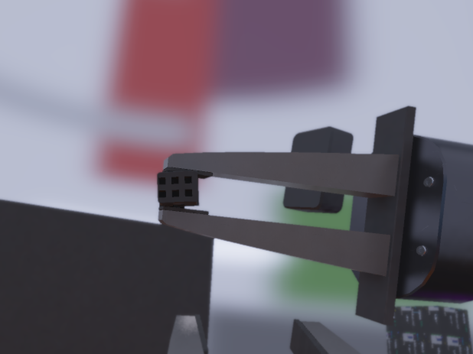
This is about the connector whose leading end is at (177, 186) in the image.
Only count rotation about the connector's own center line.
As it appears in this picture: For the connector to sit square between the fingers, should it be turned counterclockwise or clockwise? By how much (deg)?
clockwise, 8°
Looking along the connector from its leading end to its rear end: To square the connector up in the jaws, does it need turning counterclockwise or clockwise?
clockwise
